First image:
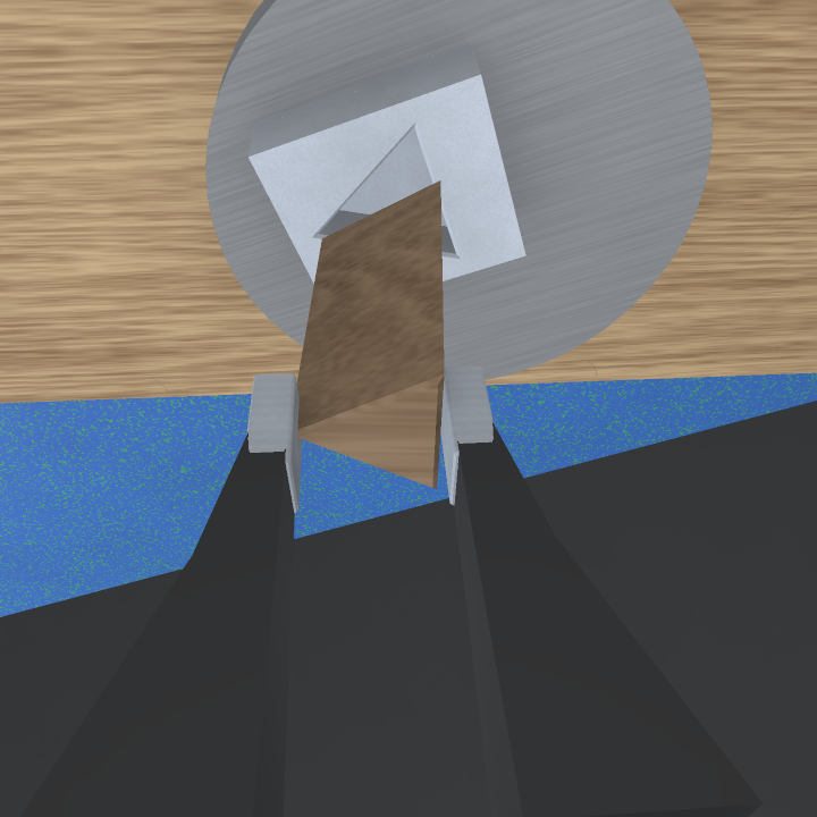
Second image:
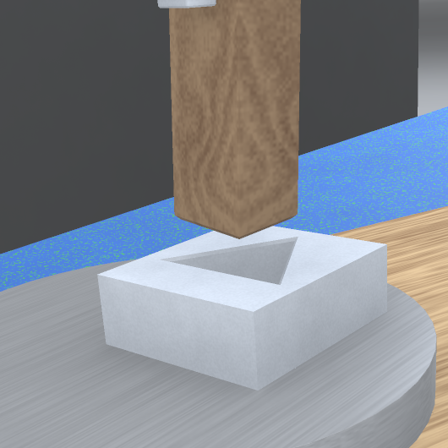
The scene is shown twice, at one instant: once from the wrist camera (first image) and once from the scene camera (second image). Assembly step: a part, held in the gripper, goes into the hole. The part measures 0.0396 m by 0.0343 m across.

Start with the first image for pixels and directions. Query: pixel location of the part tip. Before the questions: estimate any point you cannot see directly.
(399, 237)
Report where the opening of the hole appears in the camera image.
(396, 209)
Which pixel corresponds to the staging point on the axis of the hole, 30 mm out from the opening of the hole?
(402, 266)
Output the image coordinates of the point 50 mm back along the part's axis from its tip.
(393, 353)
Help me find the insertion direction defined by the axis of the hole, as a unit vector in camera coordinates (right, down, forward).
[-0.07, -0.71, 0.70]
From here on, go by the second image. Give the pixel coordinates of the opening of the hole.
(245, 259)
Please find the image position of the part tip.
(237, 225)
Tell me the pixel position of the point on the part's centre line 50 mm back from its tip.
(236, 57)
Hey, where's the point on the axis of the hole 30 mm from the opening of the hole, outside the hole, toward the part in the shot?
(239, 163)
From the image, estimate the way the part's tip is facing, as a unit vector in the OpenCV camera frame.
[0.00, 0.96, 0.28]
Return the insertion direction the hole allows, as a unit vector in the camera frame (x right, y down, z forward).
[0.05, 0.93, 0.35]
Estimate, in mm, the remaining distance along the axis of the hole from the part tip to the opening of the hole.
10.3 mm
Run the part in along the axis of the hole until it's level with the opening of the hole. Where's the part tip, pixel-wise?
(239, 256)
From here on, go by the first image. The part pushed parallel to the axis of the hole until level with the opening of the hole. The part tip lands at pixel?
(397, 219)
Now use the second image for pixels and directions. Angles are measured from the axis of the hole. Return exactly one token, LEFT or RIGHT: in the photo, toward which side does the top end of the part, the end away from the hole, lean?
RIGHT
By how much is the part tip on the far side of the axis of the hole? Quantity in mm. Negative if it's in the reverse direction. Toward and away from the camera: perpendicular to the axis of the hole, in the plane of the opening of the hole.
+2.7
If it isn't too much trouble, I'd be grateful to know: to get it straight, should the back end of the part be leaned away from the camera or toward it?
Toward
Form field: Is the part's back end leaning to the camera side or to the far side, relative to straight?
The back end leans 4° to the far side.
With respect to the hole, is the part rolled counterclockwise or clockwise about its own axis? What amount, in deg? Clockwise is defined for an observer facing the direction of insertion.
clockwise, 18 degrees
